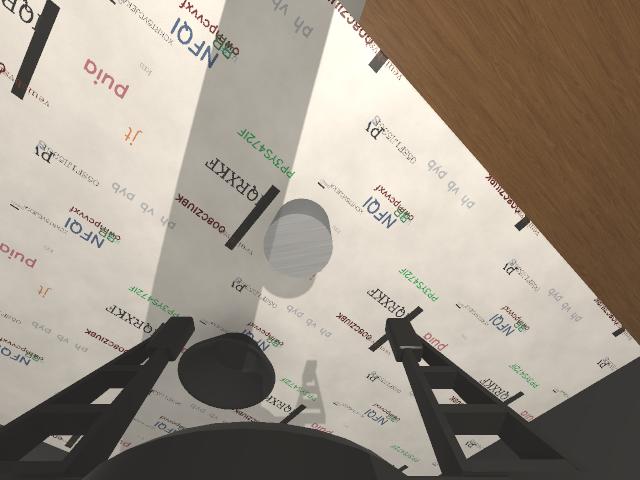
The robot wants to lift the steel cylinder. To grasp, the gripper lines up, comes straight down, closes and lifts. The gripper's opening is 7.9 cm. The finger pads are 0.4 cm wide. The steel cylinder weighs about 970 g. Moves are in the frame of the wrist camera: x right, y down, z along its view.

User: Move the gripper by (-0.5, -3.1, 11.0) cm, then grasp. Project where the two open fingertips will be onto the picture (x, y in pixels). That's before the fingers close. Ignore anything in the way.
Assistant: (253, 243) and (346, 245)

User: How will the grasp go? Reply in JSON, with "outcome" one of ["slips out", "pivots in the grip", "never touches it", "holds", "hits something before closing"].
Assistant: {"outcome": "holds"}
